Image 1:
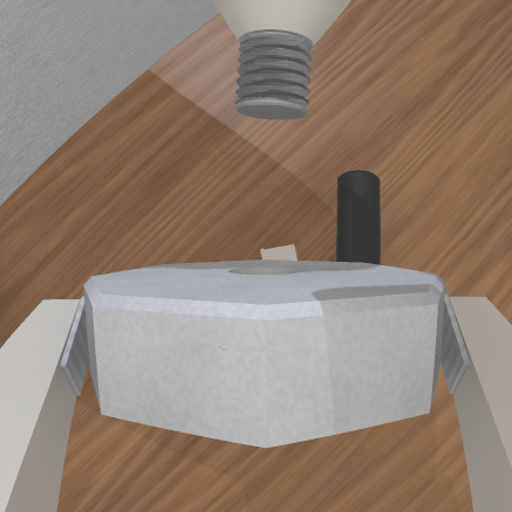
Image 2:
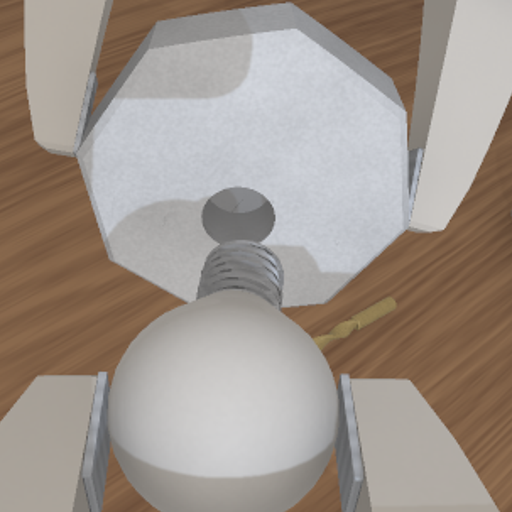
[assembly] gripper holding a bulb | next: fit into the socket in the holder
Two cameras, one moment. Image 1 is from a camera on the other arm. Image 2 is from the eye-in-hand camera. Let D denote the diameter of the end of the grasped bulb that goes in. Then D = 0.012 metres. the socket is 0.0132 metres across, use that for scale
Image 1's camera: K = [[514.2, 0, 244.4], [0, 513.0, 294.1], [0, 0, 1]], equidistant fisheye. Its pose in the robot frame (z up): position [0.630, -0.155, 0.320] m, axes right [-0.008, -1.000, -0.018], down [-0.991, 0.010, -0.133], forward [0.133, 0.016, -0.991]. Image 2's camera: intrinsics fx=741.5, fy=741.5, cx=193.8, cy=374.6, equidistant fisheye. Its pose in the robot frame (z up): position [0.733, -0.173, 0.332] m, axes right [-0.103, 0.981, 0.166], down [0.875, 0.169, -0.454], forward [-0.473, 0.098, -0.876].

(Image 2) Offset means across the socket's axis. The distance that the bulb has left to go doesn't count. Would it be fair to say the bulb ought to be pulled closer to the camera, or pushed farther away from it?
pushed

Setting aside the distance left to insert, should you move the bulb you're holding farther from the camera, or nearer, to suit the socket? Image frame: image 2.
Farther
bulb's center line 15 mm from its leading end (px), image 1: (277, 26)

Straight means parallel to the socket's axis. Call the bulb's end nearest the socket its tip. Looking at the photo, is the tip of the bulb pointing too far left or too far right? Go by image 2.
It's pointing too far right.

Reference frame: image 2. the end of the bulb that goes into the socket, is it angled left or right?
right
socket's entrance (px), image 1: (266, 270)
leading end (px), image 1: (271, 112)
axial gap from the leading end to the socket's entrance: 26.0 mm
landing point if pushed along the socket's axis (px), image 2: (243, 180)
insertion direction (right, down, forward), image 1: [0.01, 0.99, 0.15]
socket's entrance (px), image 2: (238, 218)
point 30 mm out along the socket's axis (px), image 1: (264, 99)
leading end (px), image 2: (243, 270)
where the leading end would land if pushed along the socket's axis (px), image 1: (273, 275)
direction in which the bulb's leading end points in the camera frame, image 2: [0.13, -0.71, 0.69]
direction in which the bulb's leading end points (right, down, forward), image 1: [-0.07, 0.99, 0.14]
